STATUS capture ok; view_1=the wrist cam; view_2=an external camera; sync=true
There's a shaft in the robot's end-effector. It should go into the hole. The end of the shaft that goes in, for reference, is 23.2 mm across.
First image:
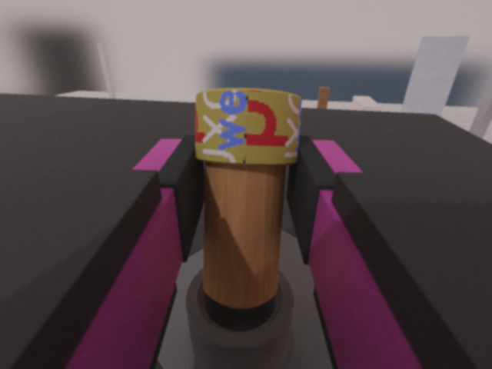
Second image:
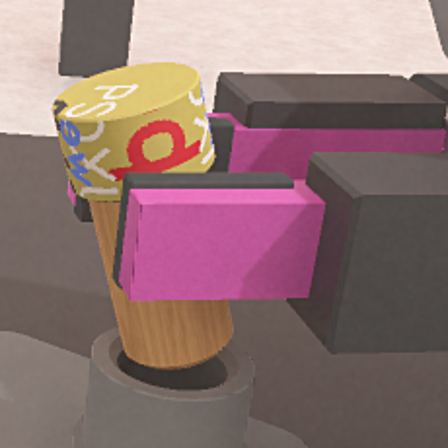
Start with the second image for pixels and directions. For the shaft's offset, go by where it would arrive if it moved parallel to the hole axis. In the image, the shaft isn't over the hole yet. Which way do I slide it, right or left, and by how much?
Left, 1.0 mm
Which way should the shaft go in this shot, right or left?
It should go left.
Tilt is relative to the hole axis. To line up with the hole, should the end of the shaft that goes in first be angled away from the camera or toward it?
toward
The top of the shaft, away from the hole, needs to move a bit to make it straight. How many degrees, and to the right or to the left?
17° to the right
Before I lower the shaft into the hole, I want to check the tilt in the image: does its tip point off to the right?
Yes
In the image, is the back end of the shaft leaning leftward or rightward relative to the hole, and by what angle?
Leftward, 17°
